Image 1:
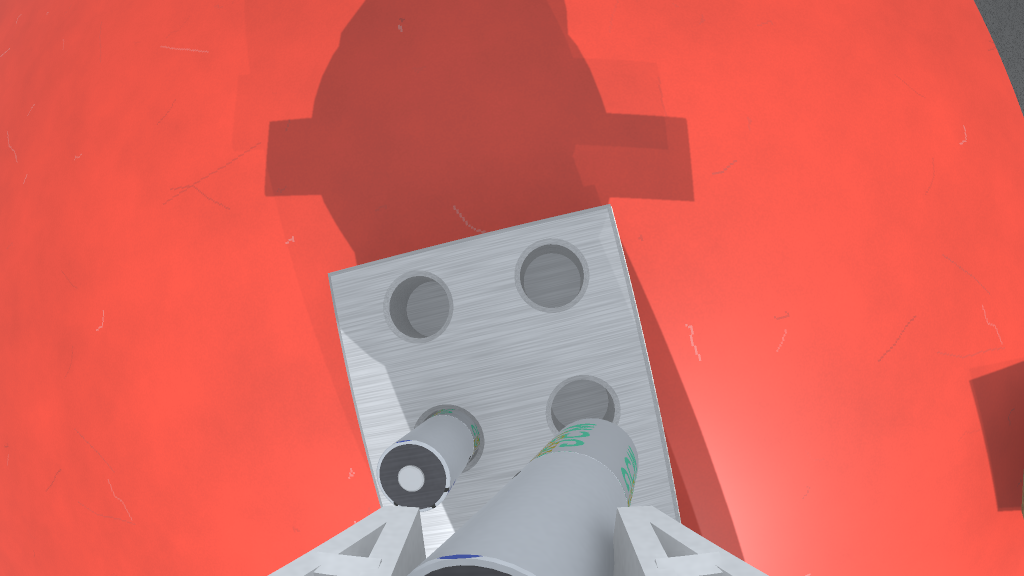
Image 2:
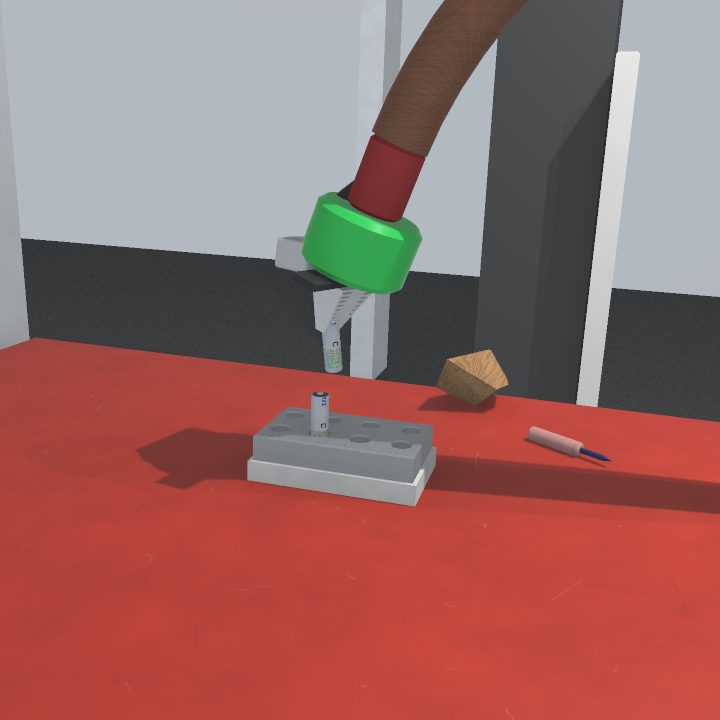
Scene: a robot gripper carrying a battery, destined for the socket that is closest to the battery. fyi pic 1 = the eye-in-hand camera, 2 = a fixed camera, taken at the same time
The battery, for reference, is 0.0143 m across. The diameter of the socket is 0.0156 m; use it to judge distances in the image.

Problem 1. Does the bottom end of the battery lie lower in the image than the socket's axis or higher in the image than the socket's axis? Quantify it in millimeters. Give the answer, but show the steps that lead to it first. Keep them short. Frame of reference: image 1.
Tip at (592, 462), socket at (583, 412)
Gap along the axis ≈ 44.6 mm
Pushed straight in, it lands at (579, 414)
Its miss has a component of 2.4 px toward the bottom of the picture
Scale that way ≈ 4.08 px/mm
Offset = 2.4 / 4.08 = 0.6 mm
=> lower, 0.6 mm
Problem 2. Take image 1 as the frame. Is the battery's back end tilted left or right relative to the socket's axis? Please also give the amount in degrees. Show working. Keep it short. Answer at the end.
Tip at (592, 462)
30 mm back along its center line: (549, 538)
If it were straight, that would be at (613, 536)
The difference has a component of 63.2 px left
At about 9.95 px/mm, that's 63.2 / 9.95 = 6.4 mm
Its back end leans asin(6.4 / 30) = 12° that way, so its tip points right
=> left, 12°
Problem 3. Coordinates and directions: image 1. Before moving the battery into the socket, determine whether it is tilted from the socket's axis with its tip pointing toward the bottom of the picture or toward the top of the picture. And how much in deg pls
up, 1°
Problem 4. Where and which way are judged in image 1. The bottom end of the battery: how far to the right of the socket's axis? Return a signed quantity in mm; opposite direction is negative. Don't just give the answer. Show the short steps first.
Tip at (592, 462), socket at (583, 412)
Gap along the axis ≈ 44.6 mm
Pushed straight in, it lands at (579, 414)
Its miss has a component of 3.7 px left
Scale that way ≈ 4.16 px/mm
Offset = 3.7 / 4.16 = 0.9 mm
=> -0.9
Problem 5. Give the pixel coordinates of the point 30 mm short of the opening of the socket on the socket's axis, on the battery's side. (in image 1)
(592, 438)
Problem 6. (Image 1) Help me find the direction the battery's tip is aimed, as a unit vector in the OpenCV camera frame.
[0.28, 0.07, 0.96]
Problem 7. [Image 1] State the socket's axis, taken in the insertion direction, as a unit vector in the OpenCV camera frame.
[0.07, 0.08, 0.99]
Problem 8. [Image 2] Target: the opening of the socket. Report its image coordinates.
(332, 419)
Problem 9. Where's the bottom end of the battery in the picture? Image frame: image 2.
(333, 369)
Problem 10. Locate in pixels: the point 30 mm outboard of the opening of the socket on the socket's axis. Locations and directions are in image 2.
(333, 385)
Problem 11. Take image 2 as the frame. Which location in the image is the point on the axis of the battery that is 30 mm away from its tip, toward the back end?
(331, 336)
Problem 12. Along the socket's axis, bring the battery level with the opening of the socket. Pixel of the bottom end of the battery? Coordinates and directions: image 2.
(332, 419)
